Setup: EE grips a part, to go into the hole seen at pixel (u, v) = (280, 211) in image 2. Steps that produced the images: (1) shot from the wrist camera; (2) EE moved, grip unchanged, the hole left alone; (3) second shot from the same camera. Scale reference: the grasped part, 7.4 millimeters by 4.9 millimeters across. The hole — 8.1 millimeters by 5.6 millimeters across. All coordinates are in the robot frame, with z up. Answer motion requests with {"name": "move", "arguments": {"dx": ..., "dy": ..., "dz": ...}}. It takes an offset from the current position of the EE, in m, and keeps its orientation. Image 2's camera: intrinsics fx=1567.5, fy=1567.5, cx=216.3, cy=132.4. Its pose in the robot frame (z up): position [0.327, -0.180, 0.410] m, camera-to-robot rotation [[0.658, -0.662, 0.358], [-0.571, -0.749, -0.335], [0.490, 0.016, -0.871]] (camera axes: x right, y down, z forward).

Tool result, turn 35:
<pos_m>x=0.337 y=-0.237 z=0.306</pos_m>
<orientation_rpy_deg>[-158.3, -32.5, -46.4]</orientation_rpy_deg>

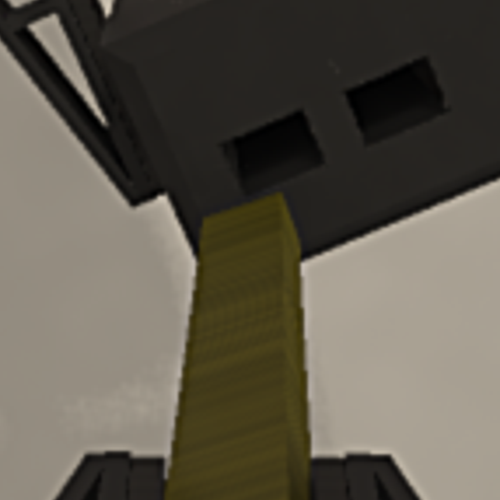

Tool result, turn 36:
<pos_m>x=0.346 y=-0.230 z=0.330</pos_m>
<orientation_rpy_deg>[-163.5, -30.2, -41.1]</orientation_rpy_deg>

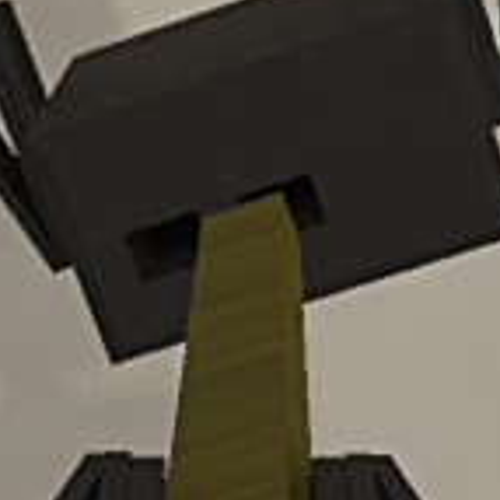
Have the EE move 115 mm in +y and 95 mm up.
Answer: {"name": "move", "arguments": {"dx": 0.000, "dy": 0.115, "dz": 0.095}}
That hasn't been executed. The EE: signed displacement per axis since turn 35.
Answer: x=0.009 y=0.007 z=0.024
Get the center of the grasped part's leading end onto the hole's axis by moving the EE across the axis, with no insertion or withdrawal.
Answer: {"name": "move", "arguments": {"dx": 0.000, "dy": -0.005, "dz": 0.001}}
